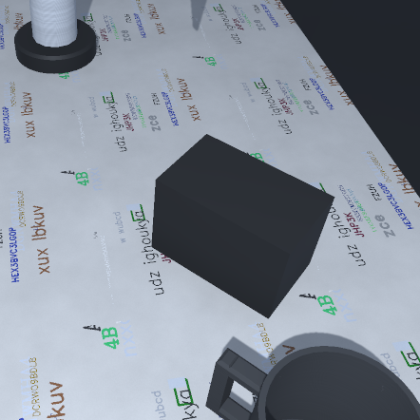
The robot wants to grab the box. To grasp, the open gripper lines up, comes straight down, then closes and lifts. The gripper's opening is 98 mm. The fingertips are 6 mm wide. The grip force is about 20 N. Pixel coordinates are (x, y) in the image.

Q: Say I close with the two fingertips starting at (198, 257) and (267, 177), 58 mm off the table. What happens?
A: It's held firmly, and lifts cleanly.
